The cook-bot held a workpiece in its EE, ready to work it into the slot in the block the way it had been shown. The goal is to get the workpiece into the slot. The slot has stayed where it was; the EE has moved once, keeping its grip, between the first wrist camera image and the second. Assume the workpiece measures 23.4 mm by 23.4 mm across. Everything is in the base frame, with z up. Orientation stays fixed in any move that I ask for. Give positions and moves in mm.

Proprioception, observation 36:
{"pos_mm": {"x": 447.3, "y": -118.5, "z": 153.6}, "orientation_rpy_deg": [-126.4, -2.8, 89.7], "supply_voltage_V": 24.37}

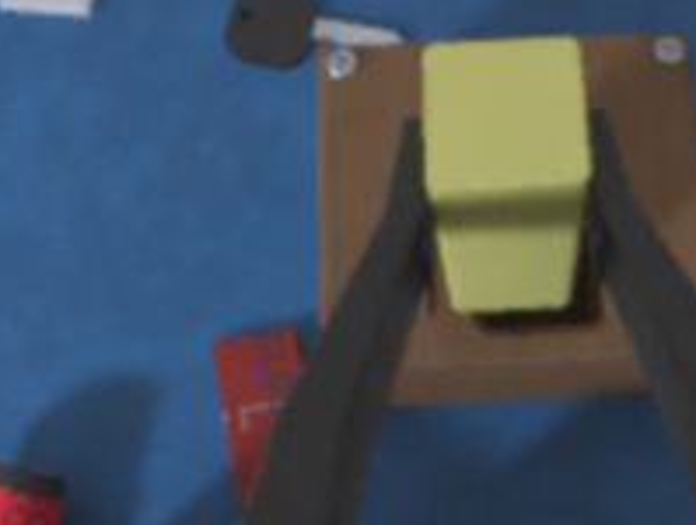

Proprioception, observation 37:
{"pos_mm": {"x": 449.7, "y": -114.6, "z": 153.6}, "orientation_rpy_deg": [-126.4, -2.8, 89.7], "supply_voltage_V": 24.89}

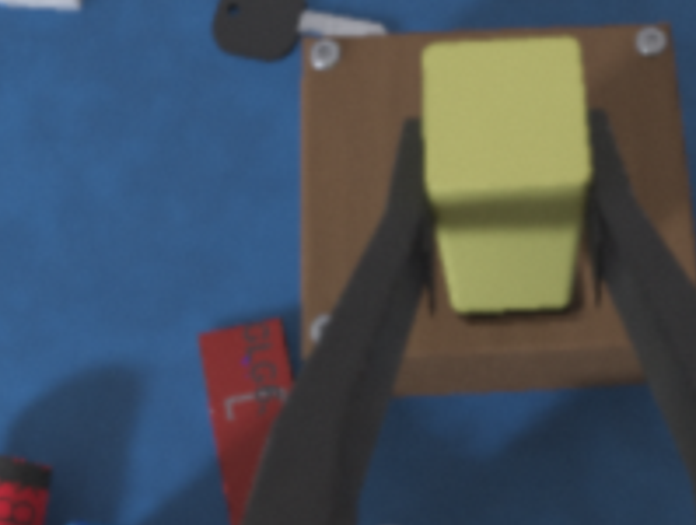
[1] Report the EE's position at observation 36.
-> {"x": 447.3, "y": -118.5, "z": 153.6}
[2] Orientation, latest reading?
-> [-126.4, -2.8, 89.7]
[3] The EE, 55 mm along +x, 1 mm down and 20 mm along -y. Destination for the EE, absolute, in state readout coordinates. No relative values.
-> {"x": 504.7, "y": -134.6, "z": 152.6}
